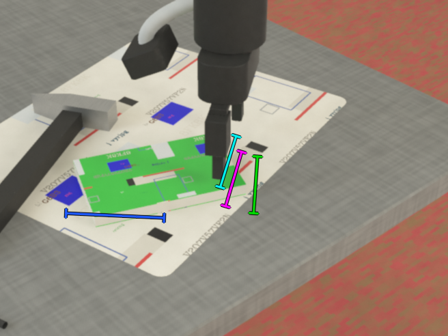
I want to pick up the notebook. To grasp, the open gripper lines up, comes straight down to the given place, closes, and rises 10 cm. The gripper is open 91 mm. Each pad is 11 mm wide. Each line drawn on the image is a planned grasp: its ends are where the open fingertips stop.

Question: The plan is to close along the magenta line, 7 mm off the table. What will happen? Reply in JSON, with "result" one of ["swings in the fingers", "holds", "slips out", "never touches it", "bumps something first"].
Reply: {"result": "slips out"}
